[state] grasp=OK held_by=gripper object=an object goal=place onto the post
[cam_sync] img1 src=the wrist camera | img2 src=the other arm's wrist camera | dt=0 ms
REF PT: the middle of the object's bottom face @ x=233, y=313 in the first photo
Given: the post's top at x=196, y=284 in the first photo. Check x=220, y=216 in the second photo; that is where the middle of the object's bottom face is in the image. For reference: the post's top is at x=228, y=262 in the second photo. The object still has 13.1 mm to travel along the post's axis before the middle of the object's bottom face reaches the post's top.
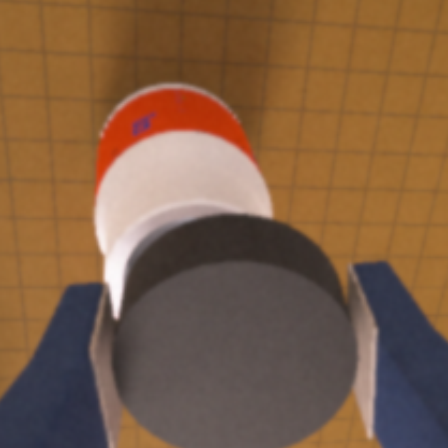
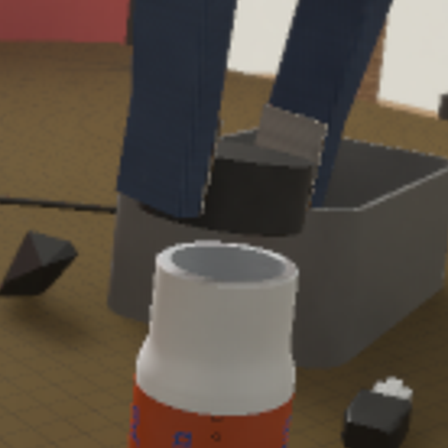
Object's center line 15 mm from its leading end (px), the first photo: x=235, y=361
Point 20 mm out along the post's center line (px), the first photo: x=206, y=340
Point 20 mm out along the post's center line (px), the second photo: x=236, y=186
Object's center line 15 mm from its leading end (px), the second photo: x=229, y=158
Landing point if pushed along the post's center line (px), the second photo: x=214, y=266
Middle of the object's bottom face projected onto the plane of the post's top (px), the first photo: x=225, y=279

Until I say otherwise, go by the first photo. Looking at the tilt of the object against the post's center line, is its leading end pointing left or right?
Right

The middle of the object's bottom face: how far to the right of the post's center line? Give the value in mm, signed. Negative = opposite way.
5.9

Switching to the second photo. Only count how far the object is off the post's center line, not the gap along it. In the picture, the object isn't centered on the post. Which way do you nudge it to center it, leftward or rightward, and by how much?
Rightward, 3.4 mm

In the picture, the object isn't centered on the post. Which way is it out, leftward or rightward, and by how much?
Leftward, 3.4 mm
